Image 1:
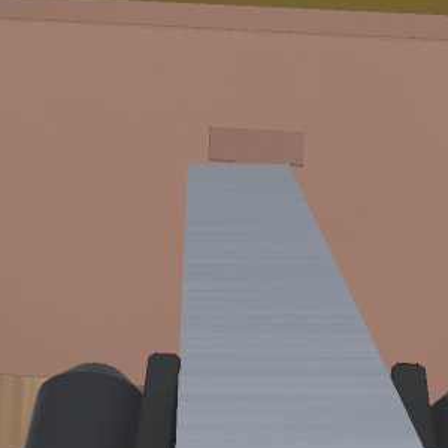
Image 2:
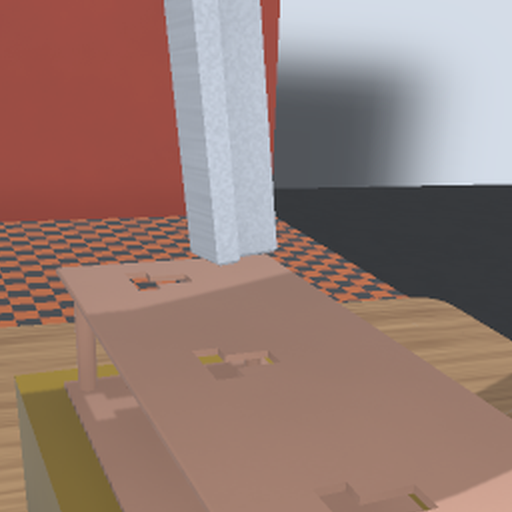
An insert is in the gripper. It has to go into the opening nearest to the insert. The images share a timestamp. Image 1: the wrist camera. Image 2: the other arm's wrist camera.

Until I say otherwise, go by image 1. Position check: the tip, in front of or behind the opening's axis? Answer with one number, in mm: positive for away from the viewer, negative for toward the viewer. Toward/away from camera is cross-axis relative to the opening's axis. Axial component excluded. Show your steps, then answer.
Image 1: tip at (237, 212), opening at (254, 175)
Image 2: tip at (238, 255), opening at (239, 360)
Let g be the gap along the axis, d the offset away from image 1's camera, and s the offset to the right in image 1
s ≈ -1.6 mm
In image 1 it looks 5.1 mm out along the axis: 0.29 g + 0.96 d + 0.02 s = 5.1
In image 2 it looks 19.3 mm out along the axis: 0.92 g + 0.1 d + 0.38 s = 19.3
Solving: g = 21.8 mm, d = -1.2 mm
Answer: -1.2
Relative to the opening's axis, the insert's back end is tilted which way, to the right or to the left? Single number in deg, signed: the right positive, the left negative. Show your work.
Tip at (237, 212)
50 mm back along its center line: (266, 378)
If it were straight, that would be at (198, 422)
The difference has a component of 59.7 px to the right
At about 12.61 px/mm, that's 59.7 / 12.61 = 4.7 mm
Its back end leans asin(4.7 / 50) = 5° that way, so its tip points to the left
Answer: 5
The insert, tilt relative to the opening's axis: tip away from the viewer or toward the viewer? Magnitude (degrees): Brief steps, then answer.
Tip at (237, 212)
50 mm back along its center line: (266, 378)
If it were straight, that would be at (198, 422)
The difference has a component of 53.9 px toward the viewer
At about 11.86 px/mm, that's 53.9 / 11.86 = 4.5 mm
Its back end leans asin(4.5 / 50) = 5° that way, so its tip points away from the viewer
Answer: 5 deg away
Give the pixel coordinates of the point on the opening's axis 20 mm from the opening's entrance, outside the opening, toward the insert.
(248, 219)
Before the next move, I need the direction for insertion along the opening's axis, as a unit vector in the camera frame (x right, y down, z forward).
[0.09, -0.10, 0.99]
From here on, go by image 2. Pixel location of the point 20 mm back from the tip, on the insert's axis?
(228, 141)
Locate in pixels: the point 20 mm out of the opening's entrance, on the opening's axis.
(242, 262)
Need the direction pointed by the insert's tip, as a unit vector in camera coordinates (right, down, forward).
[0.05, 0.93, 0.35]
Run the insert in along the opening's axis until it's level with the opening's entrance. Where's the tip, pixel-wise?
(235, 364)
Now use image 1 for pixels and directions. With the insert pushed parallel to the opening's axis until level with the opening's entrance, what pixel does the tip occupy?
(246, 165)
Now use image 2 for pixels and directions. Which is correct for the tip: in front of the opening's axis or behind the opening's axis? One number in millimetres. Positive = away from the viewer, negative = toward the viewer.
-1.9
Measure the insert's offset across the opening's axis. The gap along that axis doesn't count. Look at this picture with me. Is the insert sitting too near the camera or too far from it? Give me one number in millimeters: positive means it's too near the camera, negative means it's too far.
+1.9 mm
